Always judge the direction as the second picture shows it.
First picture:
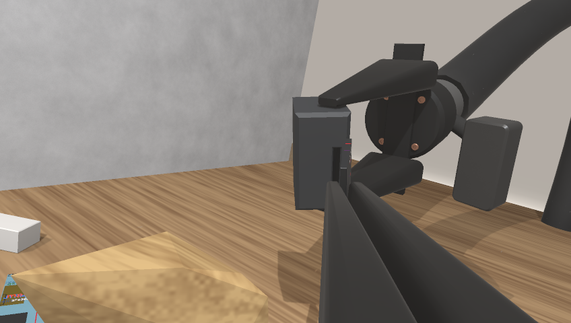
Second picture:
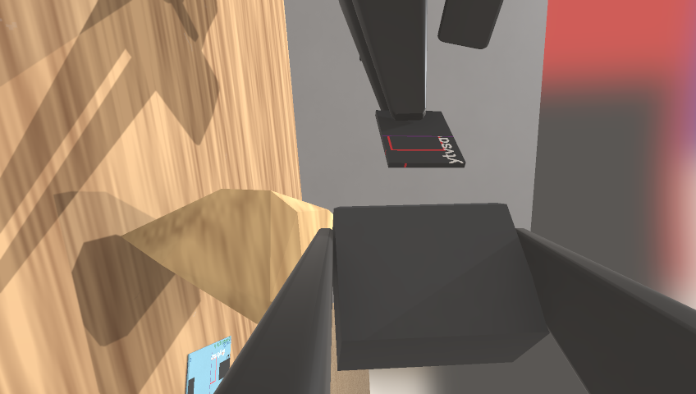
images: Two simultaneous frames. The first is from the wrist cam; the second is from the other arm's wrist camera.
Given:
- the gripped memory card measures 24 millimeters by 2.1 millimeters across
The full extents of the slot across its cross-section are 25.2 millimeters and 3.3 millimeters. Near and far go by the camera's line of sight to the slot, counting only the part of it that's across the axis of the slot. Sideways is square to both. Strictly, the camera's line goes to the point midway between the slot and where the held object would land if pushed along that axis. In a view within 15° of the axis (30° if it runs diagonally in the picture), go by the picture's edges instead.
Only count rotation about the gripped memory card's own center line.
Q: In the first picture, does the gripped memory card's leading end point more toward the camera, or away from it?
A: away
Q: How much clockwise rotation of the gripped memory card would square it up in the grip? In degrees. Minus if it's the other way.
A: -4.9
